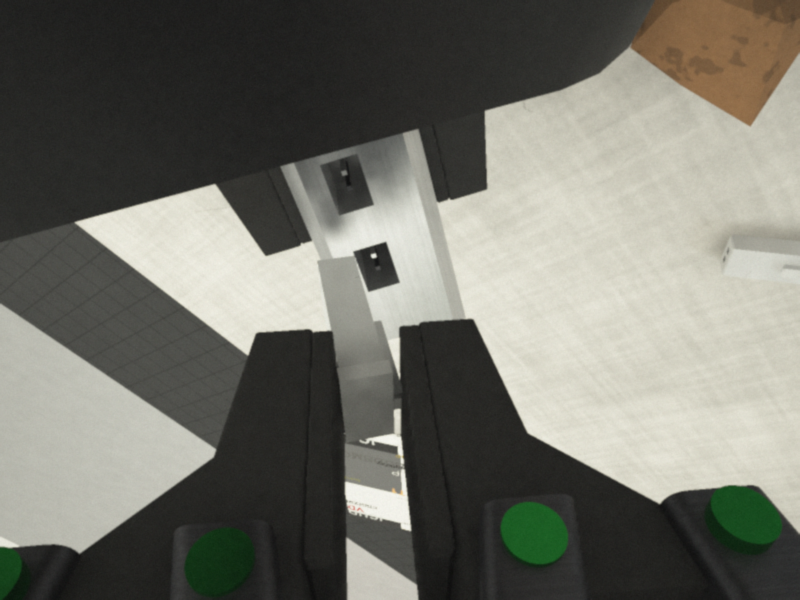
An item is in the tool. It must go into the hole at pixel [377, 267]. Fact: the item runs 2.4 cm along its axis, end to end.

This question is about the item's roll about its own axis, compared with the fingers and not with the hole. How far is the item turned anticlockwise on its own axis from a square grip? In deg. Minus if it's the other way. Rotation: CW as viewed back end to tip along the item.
0
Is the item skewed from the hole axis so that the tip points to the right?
No
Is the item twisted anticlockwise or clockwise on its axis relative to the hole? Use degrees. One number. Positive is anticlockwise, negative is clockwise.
-14
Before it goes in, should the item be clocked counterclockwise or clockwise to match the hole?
counterclockwise
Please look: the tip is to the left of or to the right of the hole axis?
Left
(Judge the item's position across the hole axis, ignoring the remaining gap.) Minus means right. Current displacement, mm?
6 mm
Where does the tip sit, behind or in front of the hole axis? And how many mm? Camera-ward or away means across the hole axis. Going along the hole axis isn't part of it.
In front, 5 mm
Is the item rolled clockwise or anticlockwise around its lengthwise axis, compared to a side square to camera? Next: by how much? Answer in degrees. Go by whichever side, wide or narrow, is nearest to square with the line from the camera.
Clockwise, 7 degrees
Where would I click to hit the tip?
(337, 281)
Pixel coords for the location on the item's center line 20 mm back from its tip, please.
(362, 382)
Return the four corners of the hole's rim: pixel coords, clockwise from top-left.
(352, 251), (386, 241), (400, 282), (368, 292)
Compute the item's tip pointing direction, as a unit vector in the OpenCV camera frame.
[-0.22, -0.59, 0.78]
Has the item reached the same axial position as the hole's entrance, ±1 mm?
No
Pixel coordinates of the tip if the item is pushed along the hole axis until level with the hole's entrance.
(334, 245)
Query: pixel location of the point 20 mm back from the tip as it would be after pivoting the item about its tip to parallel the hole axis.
(348, 387)
